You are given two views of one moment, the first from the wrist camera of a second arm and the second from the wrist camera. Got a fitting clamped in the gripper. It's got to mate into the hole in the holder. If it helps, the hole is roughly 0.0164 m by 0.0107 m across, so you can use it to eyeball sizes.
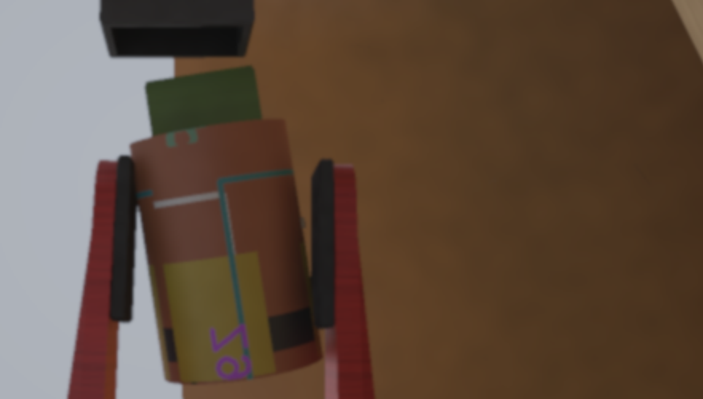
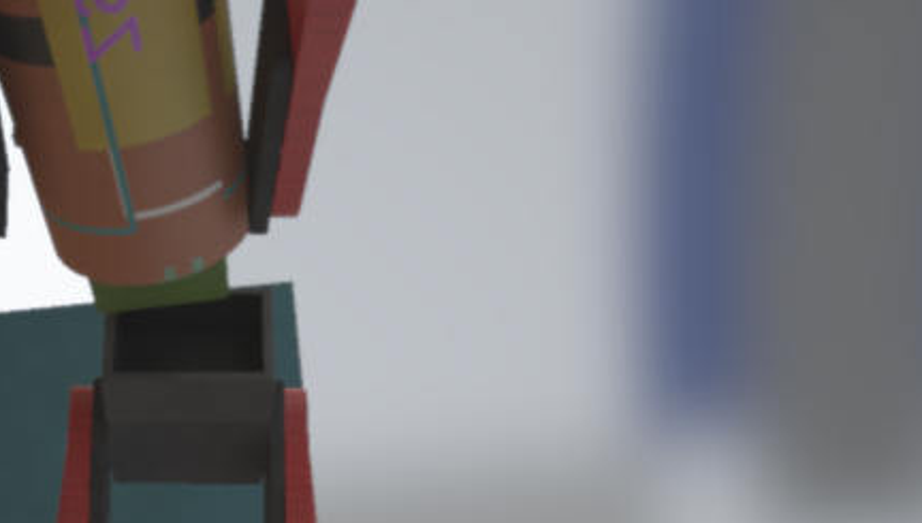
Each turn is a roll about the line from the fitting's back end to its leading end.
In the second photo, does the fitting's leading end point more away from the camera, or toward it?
Away
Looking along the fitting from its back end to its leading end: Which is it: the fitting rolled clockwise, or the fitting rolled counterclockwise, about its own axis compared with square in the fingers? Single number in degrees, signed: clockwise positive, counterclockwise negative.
2
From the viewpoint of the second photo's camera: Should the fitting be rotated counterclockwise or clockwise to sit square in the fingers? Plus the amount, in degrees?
2° counterclockwise
